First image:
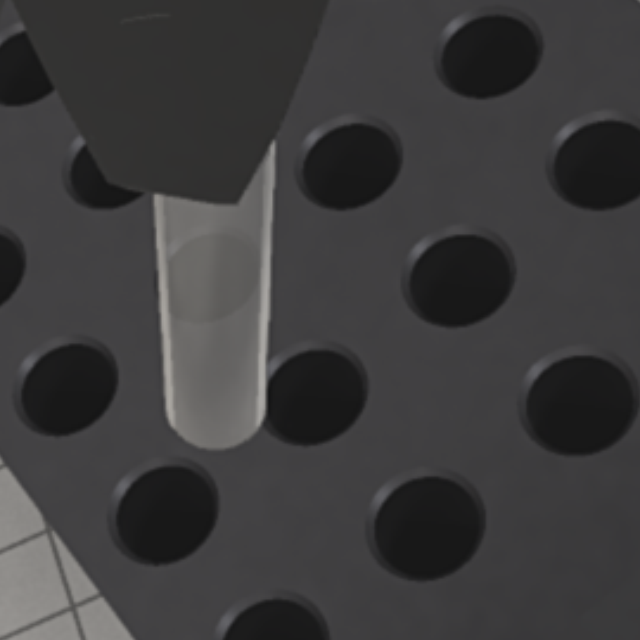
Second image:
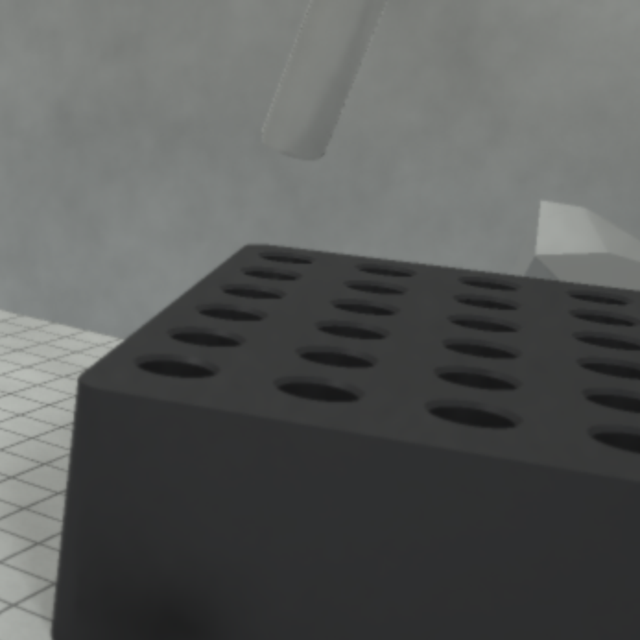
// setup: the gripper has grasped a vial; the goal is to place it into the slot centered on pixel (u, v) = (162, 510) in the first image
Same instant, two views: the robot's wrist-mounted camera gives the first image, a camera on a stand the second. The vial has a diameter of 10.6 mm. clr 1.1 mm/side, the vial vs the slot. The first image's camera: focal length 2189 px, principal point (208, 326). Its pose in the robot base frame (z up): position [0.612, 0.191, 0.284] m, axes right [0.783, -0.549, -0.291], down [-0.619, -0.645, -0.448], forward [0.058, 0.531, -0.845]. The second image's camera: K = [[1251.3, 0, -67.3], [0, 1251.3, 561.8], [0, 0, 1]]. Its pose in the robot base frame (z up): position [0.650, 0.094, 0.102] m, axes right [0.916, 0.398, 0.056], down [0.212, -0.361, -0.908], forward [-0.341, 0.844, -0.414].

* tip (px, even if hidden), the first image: (215, 408)
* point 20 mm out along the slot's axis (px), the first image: (109, 445)
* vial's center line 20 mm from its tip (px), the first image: (214, 319)
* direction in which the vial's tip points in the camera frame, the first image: [0.01, 0.47, 0.88]
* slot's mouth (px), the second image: (206, 336)
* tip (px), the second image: (291, 147)
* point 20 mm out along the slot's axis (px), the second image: (222, 225)
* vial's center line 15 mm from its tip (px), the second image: (328, 52)
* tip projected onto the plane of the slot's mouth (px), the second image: (255, 363)
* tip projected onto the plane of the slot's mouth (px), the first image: (300, 530)
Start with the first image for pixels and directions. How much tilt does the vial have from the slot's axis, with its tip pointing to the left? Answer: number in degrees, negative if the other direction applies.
+17
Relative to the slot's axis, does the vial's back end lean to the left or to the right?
right
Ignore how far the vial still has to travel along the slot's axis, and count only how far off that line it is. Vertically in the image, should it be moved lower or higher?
Higher
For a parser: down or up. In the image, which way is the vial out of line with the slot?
down
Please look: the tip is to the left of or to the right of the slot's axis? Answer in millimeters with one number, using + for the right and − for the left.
+17
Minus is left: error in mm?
17 mm
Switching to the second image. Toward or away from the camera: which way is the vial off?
Toward the camera
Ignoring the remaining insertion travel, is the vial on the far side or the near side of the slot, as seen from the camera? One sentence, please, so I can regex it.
It is on the near side.
